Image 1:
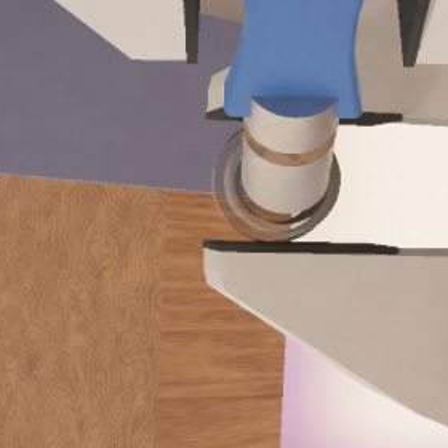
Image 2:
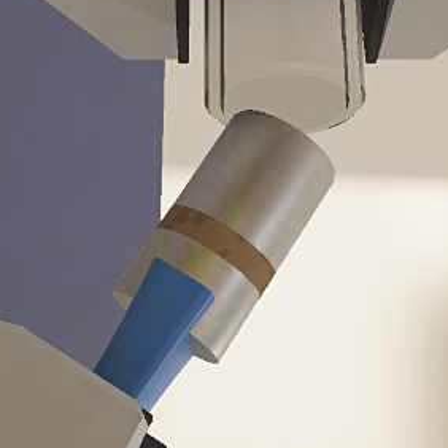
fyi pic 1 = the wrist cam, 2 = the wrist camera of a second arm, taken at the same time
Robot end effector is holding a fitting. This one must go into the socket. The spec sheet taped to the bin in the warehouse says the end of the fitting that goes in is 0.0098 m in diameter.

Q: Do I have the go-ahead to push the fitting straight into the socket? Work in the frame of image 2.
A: Not yet. Swing the fitting's tail end 33 degrees right, pivoting on its tip. Then guide it straight in.
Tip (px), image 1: (284, 178)
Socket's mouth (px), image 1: (284, 179)
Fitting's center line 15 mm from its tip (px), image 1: (292, 95)
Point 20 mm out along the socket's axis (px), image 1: (301, 175)
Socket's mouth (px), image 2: (284, 105)
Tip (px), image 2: (285, 146)
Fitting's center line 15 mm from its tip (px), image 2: (184, 298)
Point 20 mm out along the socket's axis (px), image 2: (291, 344)
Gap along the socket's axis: 3.6 mm
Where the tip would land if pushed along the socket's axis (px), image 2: (284, 106)
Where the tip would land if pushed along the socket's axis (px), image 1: (282, 179)
